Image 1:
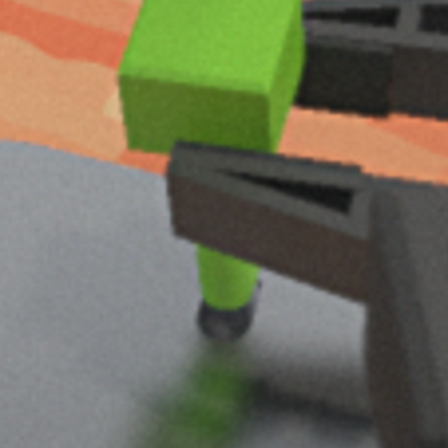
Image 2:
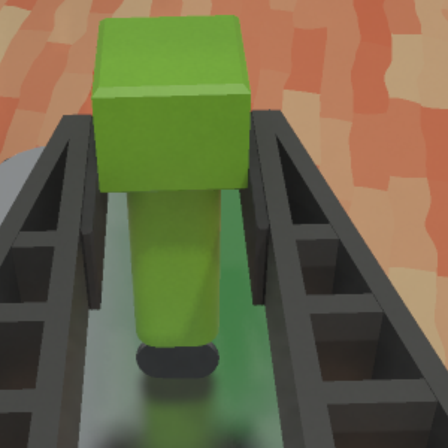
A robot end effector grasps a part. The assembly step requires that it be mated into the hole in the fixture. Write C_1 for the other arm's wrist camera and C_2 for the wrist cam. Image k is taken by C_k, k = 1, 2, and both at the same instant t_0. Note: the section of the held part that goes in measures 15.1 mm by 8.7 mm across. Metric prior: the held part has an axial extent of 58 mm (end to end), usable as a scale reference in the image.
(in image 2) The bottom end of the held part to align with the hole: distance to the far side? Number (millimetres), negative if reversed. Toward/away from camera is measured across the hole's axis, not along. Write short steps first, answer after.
Image 2: bottom at [177, 328], hole at [177, 356]
Image 1: bottom at [231, 271], hole at [229, 303]
Let g be the gap along the axis, d the offset away from image 2's camera, and s the offset to the right in image 2
s ≈ 0.0 mm
In image 2 it looks 5.1 mm out along the axis: 0.55 g + 0.83 d = 5.1
In image 1 it looks -0.1 mm across the axis (right is positive): -0.99 d + 0.16 s = -0.1
Solving: g = 9.1 mm, d = 0.1 mm
=> -0.1
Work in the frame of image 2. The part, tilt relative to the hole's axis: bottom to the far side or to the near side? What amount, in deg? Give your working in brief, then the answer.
If it were straight, the part would be seen about 35° from end-on
It's seen about 42° from end-on
Its rear end leans 42 - 35 = 7° to the far side, so its bottom points to the near side
=> near side, 7 deg
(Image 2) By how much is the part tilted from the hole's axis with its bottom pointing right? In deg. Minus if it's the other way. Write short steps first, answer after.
Bottom at [177, 328]
50 mm back along its center line: [171, 96]
If it were straight, that would be at [175, 119]
The difference has a component of 4.5 px left
At about 6.95 px/mm, that's 4.5 / 6.95 = 0.6 mm
Its rear end leans asin(0.6 / 50) = 1° that way, so its bottom points right
=> 1
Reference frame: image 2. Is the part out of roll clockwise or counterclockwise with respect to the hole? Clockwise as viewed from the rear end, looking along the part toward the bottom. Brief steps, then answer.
Across its bottom, its midline runs from [136, 329] to [218, 326]
Matched to the hole, that would run from [136, 327] to [218, 328]
So it's rolled about 2° counterclockwise
=> counterclockwise
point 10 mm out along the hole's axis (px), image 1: [232, 268]
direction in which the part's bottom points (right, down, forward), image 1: [0.09, 0.59, 0.80]
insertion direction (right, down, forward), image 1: [-0.02, 0.58, 0.82]
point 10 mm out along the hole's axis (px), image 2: [177, 325]
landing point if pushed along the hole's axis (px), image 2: [177, 356]
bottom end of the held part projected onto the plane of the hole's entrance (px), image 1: [228, 303]
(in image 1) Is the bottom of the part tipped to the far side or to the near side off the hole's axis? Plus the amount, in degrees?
0 deg
